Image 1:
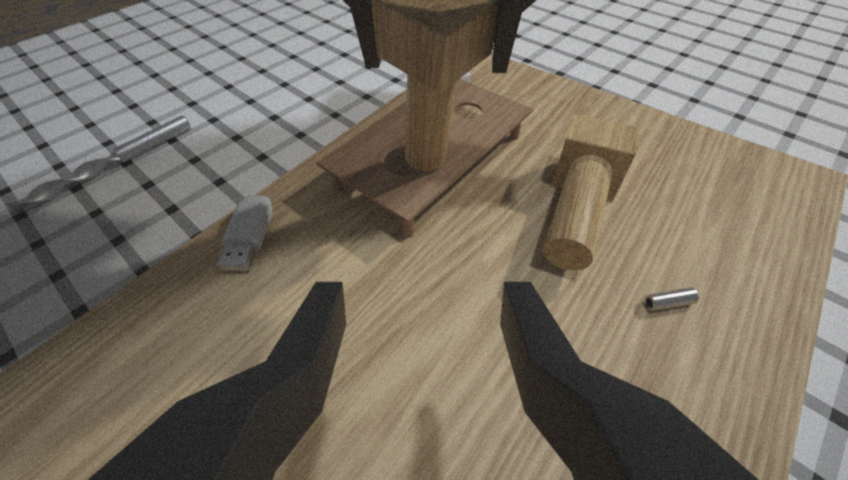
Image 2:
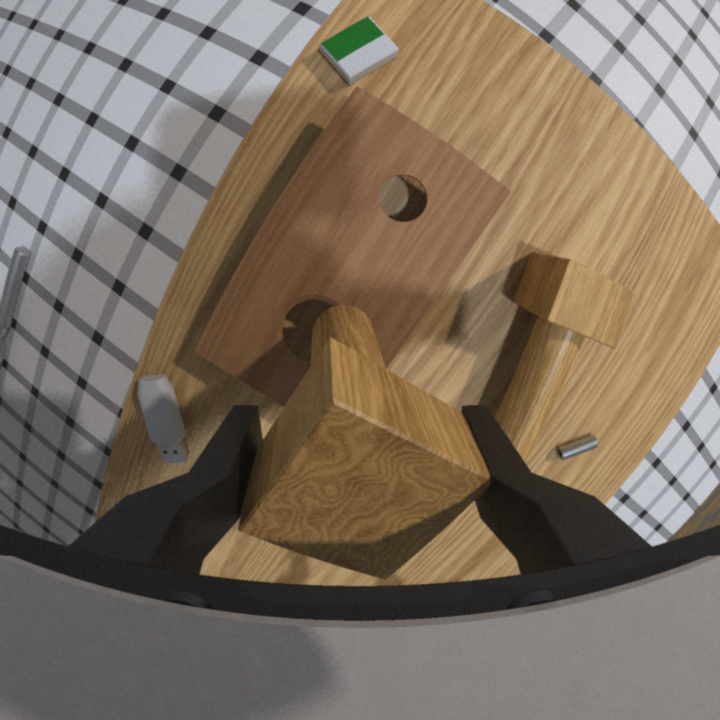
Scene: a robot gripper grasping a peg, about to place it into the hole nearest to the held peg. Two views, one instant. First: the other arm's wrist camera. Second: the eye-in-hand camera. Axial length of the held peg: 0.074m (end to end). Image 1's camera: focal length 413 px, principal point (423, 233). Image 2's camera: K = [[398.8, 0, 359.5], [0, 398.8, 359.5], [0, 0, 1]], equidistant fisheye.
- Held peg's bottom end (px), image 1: (425, 155)
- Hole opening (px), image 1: (405, 159)
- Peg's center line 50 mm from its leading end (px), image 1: (432, 63)
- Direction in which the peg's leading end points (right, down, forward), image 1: [-0.05, 0.53, 0.85]
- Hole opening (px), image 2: (313, 332)
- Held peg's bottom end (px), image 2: (342, 333)
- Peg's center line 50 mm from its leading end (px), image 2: (354, 424)
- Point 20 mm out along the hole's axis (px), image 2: (305, 351)
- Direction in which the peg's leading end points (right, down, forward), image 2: [-0.08, -0.43, 0.90]
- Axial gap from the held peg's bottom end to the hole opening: 2.7 mm
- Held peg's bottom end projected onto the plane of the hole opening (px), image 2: (343, 331)
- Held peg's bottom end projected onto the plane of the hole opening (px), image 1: (425, 160)
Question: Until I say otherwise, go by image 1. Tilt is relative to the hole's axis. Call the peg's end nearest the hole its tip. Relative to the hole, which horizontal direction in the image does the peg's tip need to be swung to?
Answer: Right
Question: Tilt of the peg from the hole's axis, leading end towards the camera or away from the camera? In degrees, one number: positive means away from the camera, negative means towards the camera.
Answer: 8
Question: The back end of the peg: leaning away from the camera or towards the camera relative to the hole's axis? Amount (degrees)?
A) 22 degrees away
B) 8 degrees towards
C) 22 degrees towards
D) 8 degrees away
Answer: B
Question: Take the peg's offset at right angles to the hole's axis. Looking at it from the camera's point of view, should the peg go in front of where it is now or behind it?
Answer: behind
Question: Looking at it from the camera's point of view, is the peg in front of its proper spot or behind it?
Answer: front
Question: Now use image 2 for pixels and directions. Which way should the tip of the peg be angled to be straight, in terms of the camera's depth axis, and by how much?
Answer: Away from the camera, 5°
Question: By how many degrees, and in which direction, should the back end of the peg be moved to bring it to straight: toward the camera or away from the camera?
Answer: 5°, toward the camera
